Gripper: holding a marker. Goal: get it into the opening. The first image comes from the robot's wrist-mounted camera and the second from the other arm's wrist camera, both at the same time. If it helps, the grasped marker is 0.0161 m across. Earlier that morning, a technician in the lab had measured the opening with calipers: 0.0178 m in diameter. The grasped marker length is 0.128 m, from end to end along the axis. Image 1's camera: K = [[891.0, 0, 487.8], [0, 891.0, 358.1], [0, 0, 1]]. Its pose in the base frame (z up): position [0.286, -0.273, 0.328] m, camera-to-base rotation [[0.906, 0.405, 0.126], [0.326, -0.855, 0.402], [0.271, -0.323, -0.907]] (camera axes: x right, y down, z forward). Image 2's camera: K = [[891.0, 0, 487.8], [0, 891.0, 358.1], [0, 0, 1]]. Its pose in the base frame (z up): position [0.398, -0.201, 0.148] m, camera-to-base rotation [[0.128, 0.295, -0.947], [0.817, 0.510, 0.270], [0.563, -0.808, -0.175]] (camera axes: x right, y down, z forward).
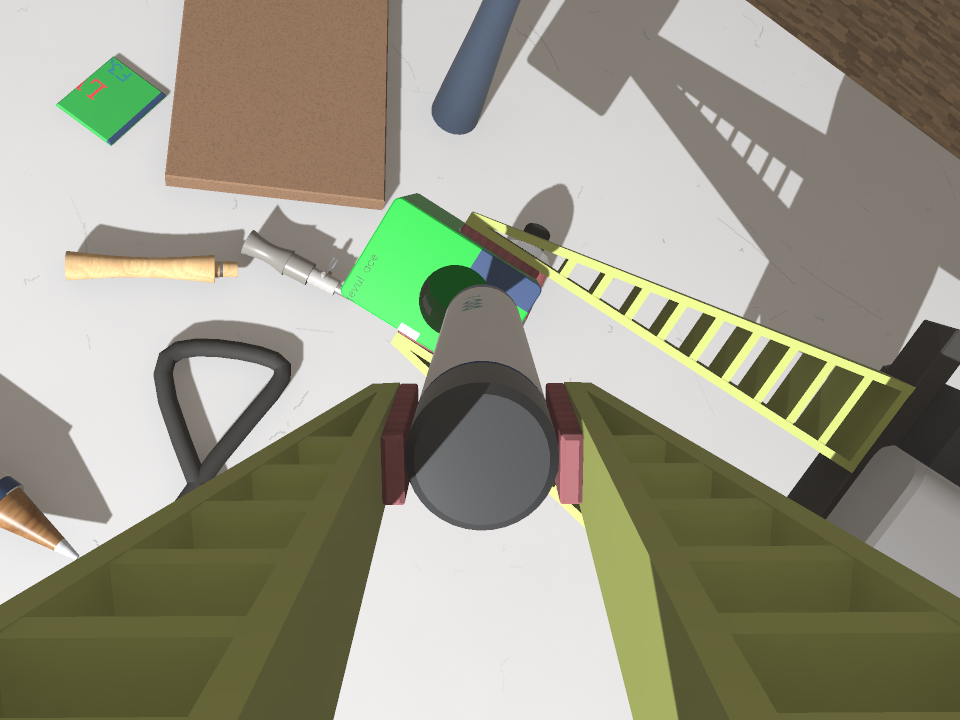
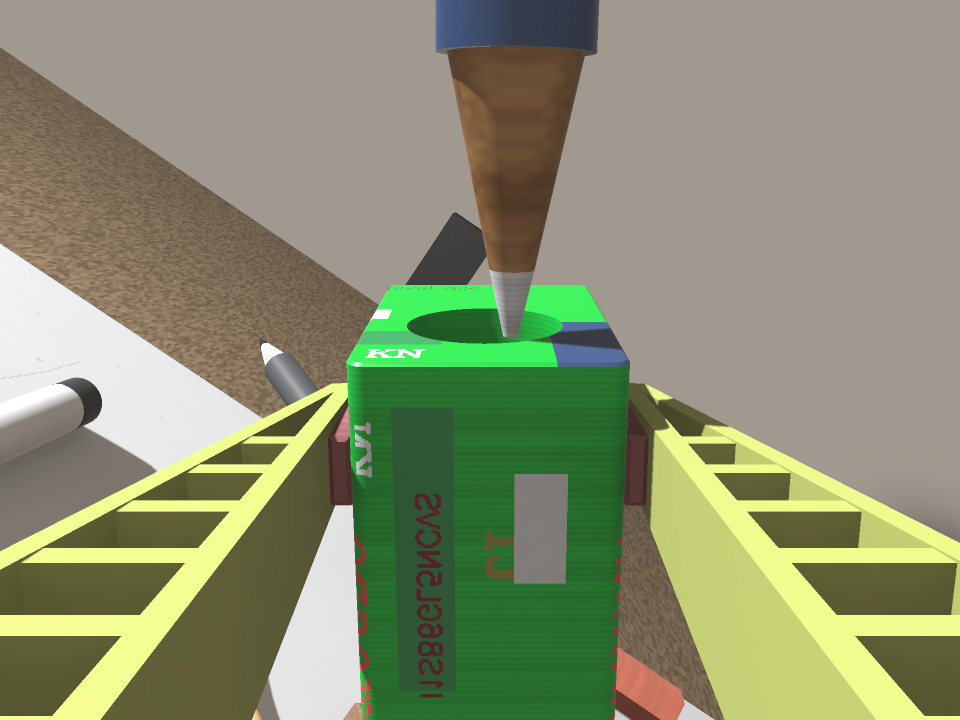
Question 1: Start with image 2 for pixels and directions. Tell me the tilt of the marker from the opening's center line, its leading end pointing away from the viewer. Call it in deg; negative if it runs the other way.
-0.5
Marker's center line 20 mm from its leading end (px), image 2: (514, 145)
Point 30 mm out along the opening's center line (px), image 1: (451, 320)
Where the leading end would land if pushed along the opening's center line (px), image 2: (510, 337)

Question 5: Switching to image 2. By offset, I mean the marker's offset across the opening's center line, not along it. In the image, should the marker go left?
Yes
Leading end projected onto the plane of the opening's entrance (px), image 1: (482, 304)
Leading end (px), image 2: (510, 335)
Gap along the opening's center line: 0.2 mm
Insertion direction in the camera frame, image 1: [-0.01, -0.20, 0.98]
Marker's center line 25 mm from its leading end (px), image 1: (482, 319)
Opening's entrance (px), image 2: (484, 324)
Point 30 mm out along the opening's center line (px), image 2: (484, 47)
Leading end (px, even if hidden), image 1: (482, 304)
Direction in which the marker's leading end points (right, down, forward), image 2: [-0.01, 0.97, 0.25]

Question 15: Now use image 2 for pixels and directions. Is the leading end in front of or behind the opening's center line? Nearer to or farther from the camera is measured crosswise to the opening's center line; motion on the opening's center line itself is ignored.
In front

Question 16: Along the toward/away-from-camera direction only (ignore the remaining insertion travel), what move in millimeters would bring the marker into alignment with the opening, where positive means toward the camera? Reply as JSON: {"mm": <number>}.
{"mm": -6.0}

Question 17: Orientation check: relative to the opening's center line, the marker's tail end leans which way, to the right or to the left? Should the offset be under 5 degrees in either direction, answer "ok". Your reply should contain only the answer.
ok

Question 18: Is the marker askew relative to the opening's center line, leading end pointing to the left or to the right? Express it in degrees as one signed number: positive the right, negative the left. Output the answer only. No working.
-0.7
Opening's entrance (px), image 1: (455, 301)

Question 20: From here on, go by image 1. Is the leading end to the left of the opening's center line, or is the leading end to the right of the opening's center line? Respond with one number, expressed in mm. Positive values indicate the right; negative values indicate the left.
6.6
